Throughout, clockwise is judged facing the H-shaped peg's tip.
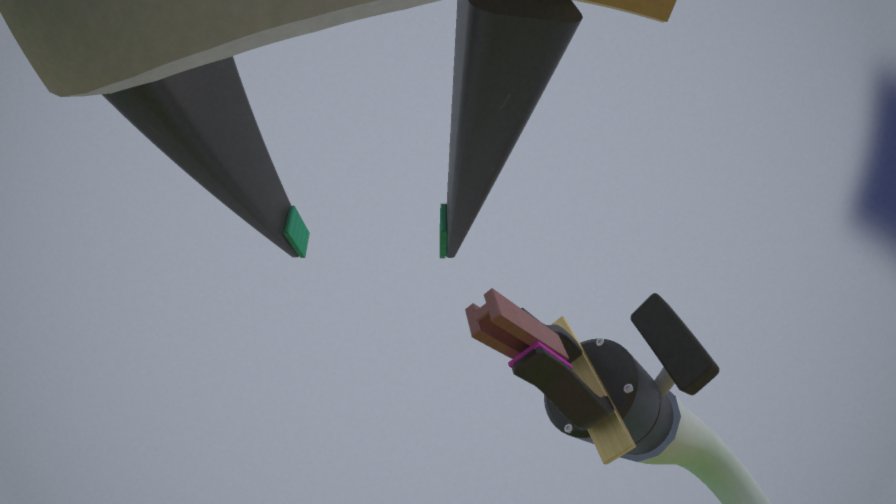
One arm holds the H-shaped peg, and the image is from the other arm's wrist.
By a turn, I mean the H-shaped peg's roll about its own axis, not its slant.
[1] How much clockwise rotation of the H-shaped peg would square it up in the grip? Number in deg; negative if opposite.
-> -3
